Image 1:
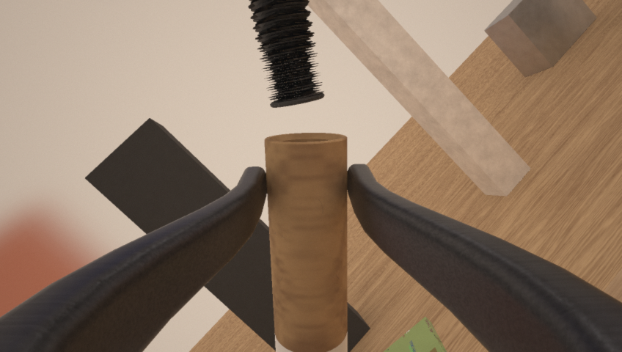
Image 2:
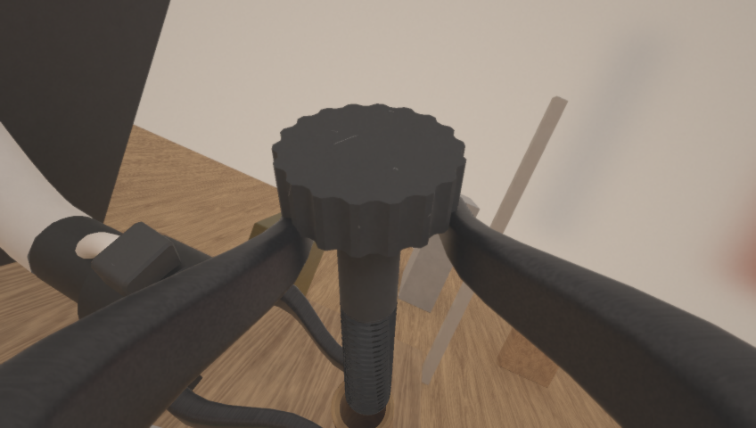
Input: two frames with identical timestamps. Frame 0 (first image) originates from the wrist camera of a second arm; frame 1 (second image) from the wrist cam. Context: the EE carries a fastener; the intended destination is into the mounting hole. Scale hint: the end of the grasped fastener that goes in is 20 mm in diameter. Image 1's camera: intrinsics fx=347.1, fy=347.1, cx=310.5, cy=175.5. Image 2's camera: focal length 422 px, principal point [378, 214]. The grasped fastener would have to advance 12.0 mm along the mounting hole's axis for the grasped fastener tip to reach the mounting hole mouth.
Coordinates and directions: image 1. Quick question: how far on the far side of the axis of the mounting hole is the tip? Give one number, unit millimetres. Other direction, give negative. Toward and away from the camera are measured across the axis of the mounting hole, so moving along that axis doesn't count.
1.8

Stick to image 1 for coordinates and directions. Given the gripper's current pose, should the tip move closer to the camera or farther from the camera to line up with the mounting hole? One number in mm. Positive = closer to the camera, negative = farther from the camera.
1.8

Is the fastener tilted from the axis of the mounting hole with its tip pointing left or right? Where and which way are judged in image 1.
right

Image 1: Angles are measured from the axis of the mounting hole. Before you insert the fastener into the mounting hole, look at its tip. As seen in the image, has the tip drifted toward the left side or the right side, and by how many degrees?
The right side, 9 degrees

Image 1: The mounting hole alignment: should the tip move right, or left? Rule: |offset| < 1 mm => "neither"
right

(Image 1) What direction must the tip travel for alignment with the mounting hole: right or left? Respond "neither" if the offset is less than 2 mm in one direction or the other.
right

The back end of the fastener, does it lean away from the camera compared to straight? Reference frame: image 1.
No

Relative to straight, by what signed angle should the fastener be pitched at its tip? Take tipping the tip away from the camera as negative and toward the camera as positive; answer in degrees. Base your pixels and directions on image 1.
+3°
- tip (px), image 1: [297, 102]
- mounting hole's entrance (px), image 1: [305, 137]
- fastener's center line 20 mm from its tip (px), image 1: [286, 41]
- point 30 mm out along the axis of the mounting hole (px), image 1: [303, 46]
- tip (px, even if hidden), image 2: [367, 393]
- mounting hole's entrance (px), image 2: [362, 405]
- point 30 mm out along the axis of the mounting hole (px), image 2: [359, 382]
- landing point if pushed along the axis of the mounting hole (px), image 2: [368, 402]
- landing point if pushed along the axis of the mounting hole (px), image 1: [298, 136]
